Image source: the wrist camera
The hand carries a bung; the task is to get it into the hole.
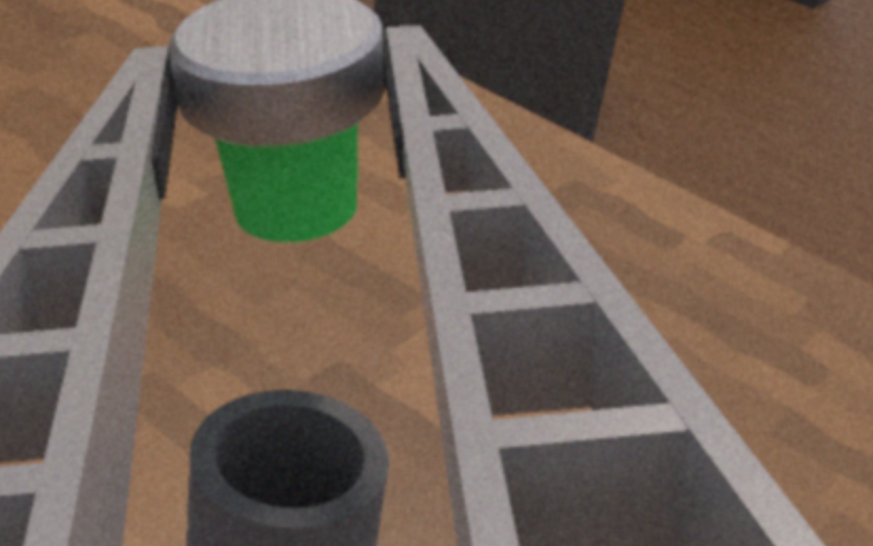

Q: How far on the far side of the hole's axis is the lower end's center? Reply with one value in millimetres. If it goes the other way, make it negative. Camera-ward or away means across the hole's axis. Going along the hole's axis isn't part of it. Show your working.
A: Lower end at (296, 208), hole at (290, 454)
Gap along the axis ≈ 21.8 mm
Pushed straight in, it lands at (285, 336)
Its miss has a component of 116.4 px away from the camera
Scale that way ≈ 4.81 px/mm
Offset = 116.4 / 4.81 = 24.2 mm
So: 24.2
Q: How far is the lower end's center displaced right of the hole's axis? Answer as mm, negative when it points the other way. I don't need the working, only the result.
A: -2.1
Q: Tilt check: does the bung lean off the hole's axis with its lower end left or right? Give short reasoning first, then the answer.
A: Lower end at (296, 208)
20 mm back along its center line: (280, 73)
If it were straight, that would be at (307, 73)
The difference has a component of 27.6 px left
At about 8.02 px/mm, that's 27.6 / 8.02 = 3.4 mm
Its upper end leans asin(3.4 / 20) = 10° that way, so its lower end points right
So: right
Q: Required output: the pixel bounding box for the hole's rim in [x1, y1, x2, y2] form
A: [215, 405, 364, 508]
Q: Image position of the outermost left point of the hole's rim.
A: (215, 448)
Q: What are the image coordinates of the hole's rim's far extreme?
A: (294, 405)
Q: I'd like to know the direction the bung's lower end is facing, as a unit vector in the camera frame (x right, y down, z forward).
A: [0.05, 0.82, 0.57]
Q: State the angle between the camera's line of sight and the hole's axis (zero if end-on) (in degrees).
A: 47
